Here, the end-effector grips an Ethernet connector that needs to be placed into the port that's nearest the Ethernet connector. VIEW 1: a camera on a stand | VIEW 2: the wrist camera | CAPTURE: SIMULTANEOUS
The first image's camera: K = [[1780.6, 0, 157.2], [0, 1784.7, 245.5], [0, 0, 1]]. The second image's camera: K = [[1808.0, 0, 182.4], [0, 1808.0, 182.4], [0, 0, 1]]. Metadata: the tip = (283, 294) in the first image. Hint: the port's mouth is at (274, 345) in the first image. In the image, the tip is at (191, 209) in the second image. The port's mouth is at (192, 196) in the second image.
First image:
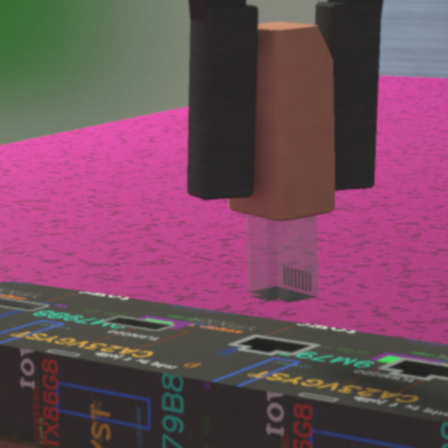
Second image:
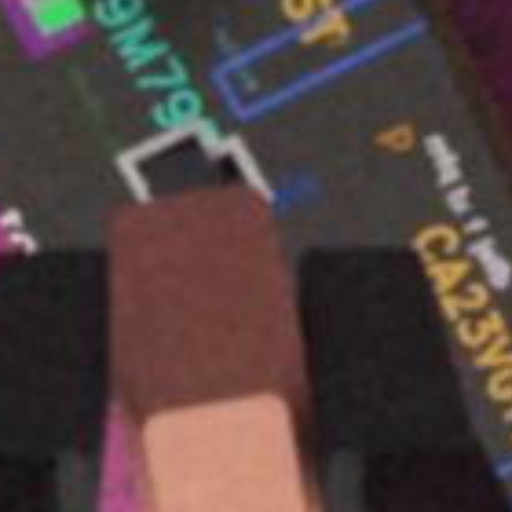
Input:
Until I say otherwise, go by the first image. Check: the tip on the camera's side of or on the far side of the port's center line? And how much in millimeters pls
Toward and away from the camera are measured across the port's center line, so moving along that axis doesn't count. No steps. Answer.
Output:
camera's side, 2.4 mm

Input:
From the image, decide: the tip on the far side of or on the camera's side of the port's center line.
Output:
camera's side

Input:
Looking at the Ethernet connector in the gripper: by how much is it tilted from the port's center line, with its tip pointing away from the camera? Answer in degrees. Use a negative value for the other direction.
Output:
+2

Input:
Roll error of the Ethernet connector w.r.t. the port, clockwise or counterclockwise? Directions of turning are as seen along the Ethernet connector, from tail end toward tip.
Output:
clockwise

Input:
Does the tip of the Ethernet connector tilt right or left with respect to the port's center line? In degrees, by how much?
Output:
right, 1°

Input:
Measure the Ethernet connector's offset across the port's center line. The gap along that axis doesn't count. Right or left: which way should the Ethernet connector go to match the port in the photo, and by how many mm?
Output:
Left, 1.6 mm
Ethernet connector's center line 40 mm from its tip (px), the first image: (278, 68)
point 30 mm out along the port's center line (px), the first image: (274, 179)
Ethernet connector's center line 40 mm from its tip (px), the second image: (219, 425)
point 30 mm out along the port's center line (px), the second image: (196, 341)
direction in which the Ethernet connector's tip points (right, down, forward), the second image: [-0.04, -0.37, 0.93]
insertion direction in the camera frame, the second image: [-0.01, -0.38, 0.92]
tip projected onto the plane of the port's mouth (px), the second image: (190, 169)
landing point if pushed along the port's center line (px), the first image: (283, 348)

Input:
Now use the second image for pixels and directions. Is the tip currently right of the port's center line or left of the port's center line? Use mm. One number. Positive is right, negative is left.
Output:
-0.1
